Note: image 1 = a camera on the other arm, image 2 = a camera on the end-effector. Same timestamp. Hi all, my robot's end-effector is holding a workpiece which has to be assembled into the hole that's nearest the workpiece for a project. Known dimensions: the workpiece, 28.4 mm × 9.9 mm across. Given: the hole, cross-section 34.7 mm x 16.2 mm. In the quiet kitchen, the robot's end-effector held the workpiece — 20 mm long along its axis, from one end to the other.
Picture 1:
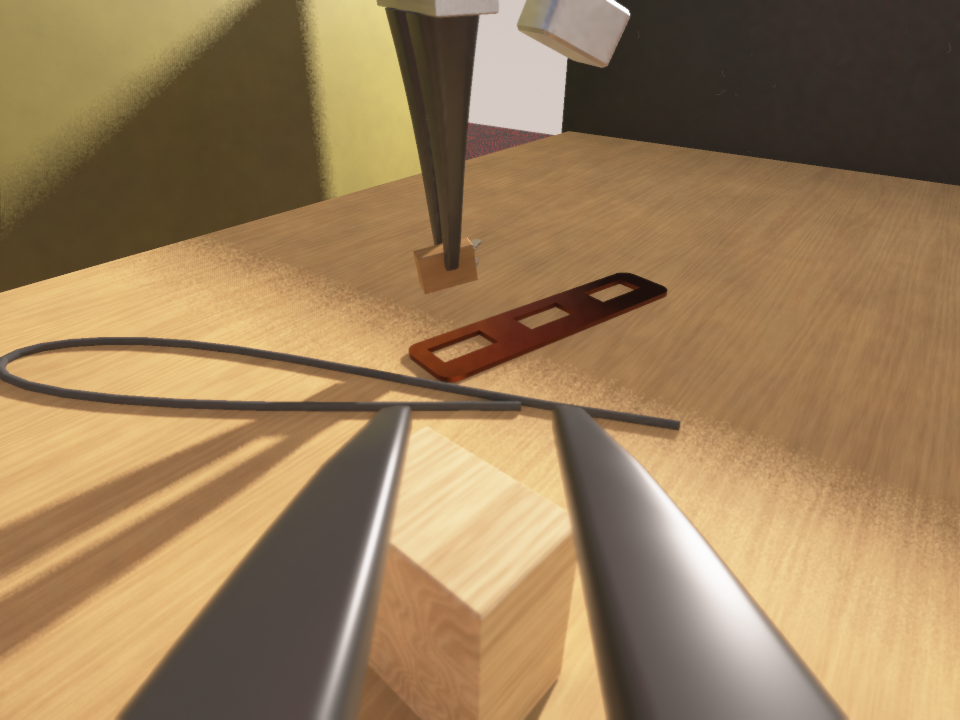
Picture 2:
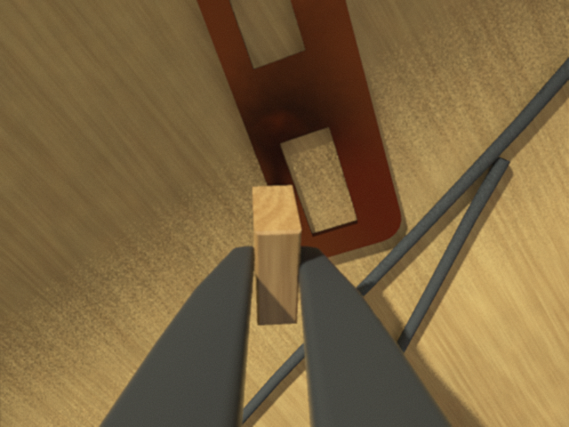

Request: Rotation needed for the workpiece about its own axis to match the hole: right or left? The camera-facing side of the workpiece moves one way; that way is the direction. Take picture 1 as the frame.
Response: Right
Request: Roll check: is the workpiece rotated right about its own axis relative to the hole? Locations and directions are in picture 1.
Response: No
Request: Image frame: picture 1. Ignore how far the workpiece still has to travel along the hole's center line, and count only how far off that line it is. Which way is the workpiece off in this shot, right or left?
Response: It's off to the left.
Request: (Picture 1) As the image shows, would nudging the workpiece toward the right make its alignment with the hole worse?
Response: No
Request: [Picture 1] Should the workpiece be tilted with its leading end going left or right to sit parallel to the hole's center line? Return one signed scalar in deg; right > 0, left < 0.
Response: -7
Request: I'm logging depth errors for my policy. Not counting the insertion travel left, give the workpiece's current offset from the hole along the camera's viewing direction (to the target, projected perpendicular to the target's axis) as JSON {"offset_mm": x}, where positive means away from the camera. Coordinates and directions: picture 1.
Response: {"offset_mm": 14}
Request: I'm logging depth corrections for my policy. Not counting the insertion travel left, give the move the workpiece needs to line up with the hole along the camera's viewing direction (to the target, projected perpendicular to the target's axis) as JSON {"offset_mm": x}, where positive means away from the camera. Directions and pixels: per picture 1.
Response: {"offset_mm": -14}
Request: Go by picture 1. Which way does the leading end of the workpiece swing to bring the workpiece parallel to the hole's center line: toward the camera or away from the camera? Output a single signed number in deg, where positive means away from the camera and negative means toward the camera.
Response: -8
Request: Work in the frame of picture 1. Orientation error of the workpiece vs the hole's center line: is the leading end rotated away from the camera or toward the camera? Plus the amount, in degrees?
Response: 8 deg away
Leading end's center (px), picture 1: [448, 283]
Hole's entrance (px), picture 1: [463, 345]
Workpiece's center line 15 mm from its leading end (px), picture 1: [444, 257]
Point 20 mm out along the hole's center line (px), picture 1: [462, 310]
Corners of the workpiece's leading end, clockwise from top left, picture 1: [421, 286], [471, 272], [476, 280], [425, 294]
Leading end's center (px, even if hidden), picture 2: [272, 231]
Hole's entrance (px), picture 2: [320, 185]
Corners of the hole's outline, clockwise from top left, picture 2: [279, 143], [329, 127], [358, 223], [312, 237]
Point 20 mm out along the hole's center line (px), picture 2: [325, 208]
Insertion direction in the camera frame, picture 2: [0.02, -0.40, 0.92]
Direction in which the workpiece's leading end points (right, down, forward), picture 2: [-0.07, -0.54, 0.84]
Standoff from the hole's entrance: 29 mm
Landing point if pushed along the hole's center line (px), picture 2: [274, 192]
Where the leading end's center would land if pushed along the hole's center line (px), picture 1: [449, 333]
